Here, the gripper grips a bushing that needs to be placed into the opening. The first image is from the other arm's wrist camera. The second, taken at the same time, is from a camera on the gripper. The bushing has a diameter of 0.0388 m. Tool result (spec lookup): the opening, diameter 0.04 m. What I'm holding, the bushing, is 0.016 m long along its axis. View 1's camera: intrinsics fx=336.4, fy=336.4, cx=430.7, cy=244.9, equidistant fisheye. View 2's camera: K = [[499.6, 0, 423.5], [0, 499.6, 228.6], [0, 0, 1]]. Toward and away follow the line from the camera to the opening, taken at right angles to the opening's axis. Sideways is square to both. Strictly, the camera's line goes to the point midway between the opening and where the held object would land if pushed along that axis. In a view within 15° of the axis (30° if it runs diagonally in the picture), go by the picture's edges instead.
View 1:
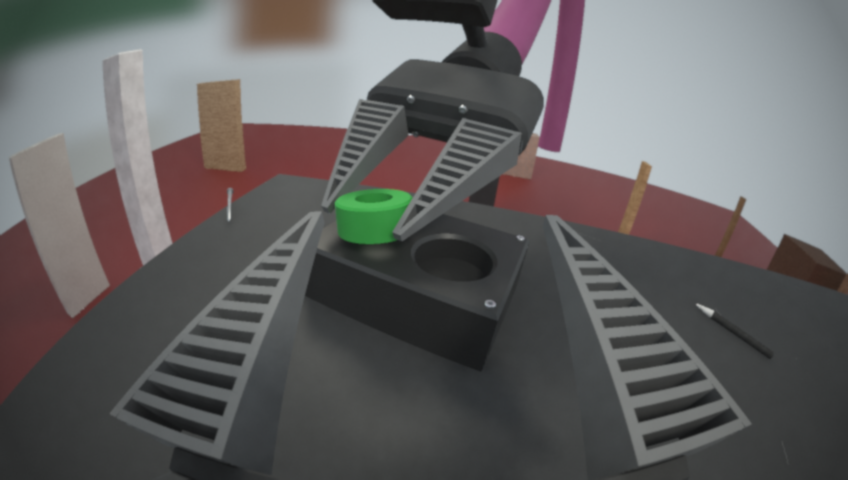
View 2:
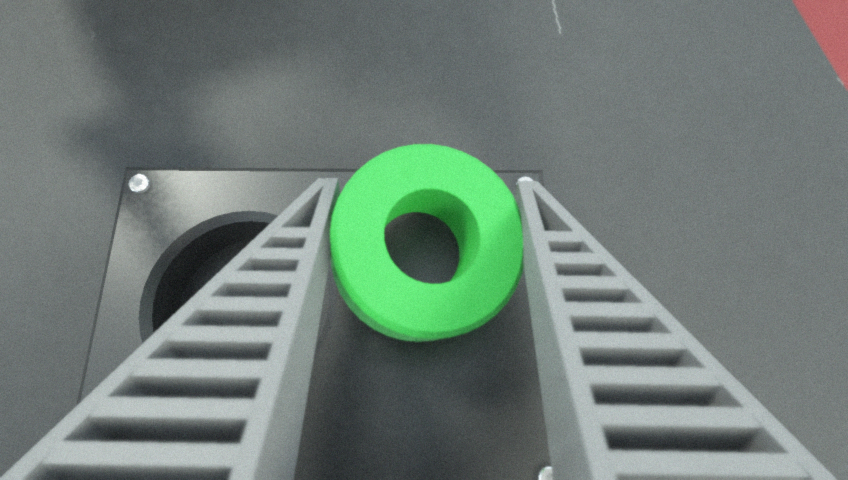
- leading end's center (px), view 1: (375, 229)
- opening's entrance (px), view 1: (454, 255)
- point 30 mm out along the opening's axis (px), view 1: (463, 199)
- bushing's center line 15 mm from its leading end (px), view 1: (373, 200)
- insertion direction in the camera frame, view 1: [-0.10, 0.85, 0.51]
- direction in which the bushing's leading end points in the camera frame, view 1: [0.00, 0.92, 0.39]
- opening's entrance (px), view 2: (238, 301)
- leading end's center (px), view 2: (418, 252)
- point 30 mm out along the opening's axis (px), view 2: (183, 266)
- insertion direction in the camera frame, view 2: [-0.04, 0.33, 0.94]
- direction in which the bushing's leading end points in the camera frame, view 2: [-0.18, 0.25, 0.95]
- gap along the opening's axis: 6.5 mm
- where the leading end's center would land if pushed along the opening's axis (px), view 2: (417, 260)
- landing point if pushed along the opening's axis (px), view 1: (375, 239)

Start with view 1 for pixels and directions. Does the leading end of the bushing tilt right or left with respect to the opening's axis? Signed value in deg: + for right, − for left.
+6

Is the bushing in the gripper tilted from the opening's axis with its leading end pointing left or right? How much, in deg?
right, 6°

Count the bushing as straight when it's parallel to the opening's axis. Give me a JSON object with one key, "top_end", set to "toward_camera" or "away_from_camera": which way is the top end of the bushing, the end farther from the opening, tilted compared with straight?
{"top_end": "away_from_camera"}

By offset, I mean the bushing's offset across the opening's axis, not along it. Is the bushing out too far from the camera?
Yes

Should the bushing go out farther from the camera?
No
